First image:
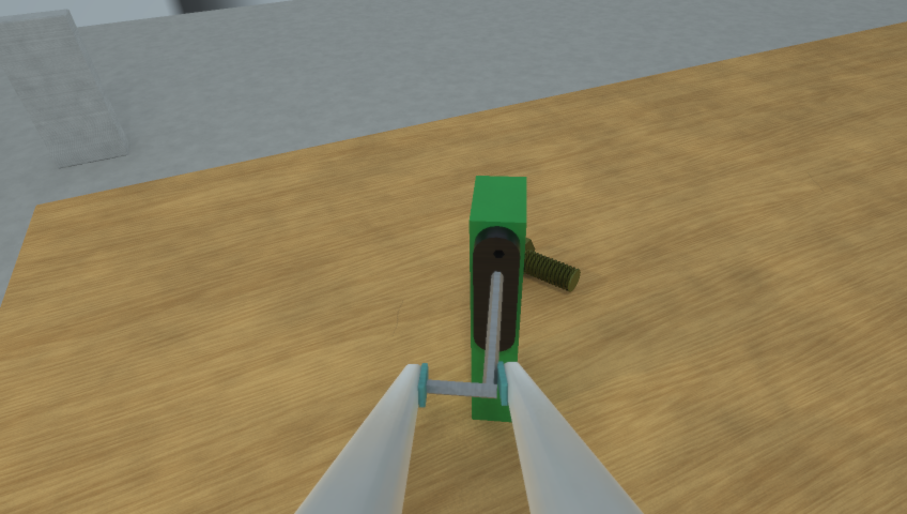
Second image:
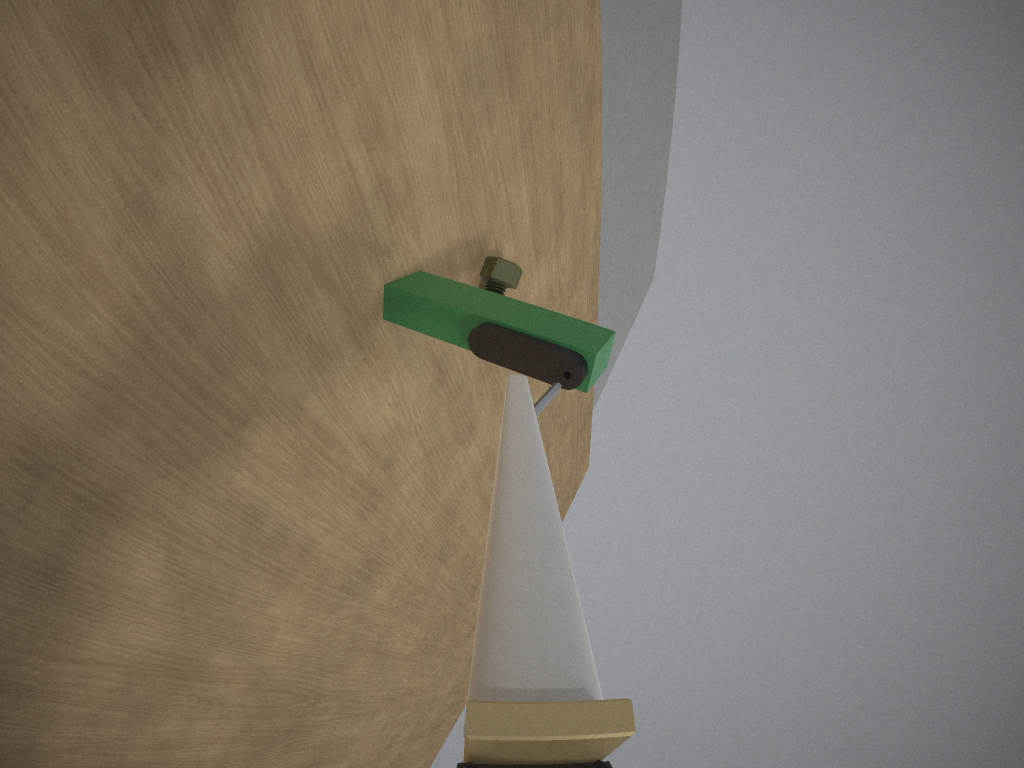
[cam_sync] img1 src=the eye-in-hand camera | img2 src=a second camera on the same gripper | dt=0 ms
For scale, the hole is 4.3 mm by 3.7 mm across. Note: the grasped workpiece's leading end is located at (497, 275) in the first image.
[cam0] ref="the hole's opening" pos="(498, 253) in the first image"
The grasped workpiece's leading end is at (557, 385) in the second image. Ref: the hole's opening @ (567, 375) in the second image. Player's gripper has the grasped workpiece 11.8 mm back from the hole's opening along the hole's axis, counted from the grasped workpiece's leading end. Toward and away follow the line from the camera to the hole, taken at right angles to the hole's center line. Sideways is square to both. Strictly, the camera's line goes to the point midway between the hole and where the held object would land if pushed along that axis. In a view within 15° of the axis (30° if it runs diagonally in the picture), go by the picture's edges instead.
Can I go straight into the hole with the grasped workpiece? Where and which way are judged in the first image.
Yes. It's lined up and straight, so guide it straight in.
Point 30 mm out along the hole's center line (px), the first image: (494, 313)
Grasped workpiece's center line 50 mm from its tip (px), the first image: (489, 396)
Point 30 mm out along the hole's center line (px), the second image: (540, 404)
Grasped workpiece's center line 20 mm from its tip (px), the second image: (539, 406)
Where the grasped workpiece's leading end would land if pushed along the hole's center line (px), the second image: (567, 375)
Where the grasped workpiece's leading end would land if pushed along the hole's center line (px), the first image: (498, 253)
